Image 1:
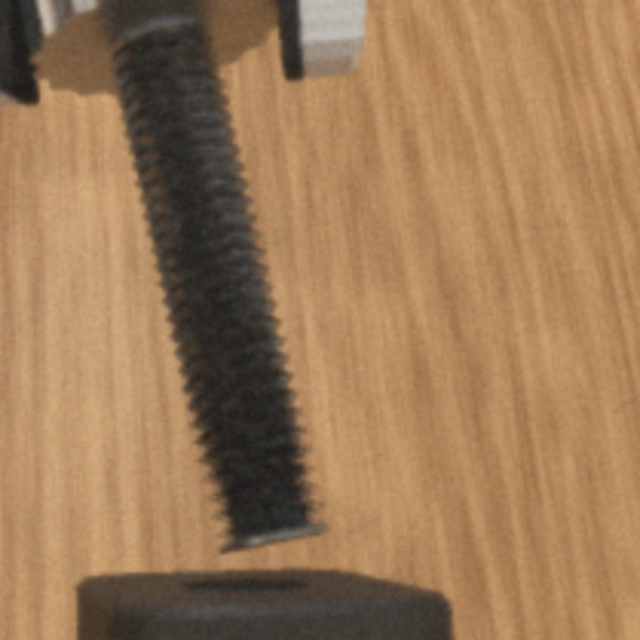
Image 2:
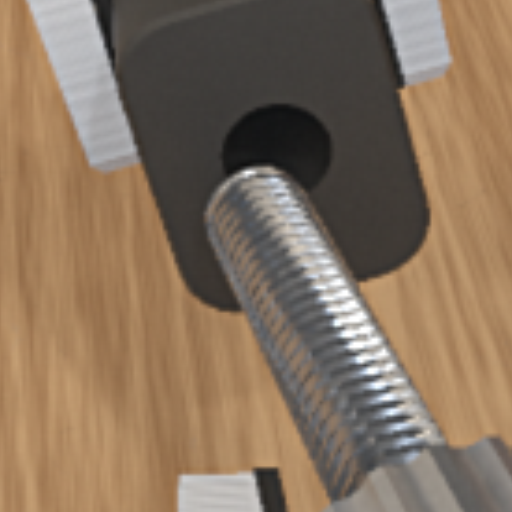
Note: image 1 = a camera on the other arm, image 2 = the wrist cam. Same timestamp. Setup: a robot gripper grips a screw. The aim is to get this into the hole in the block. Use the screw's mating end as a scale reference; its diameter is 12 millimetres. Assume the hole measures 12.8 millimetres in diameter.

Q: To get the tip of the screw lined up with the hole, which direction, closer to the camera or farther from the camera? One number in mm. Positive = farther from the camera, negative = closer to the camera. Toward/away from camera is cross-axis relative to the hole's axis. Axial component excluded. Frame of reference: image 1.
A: -5
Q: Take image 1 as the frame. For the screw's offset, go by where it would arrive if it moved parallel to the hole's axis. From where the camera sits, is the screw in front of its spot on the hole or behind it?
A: behind
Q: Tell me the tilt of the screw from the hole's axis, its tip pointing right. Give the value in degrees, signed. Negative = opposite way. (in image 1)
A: +10
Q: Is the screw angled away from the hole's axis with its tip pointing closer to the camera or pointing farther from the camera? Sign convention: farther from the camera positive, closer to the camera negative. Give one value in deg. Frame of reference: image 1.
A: -4
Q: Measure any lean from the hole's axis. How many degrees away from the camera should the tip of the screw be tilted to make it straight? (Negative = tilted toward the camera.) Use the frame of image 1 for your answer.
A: 4°
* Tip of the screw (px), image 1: (274, 543)
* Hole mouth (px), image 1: (244, 584)
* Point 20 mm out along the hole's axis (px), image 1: (235, 380)
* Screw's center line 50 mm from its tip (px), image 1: (169, 88)
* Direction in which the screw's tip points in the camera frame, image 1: [0.19, 0.96, -0.21]
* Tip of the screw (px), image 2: (254, 209)
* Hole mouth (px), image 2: (277, 154)
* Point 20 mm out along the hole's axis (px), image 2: (299, 245)
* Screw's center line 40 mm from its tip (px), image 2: (376, 447)
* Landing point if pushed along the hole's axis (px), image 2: (250, 193)
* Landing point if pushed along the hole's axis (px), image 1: (276, 580)
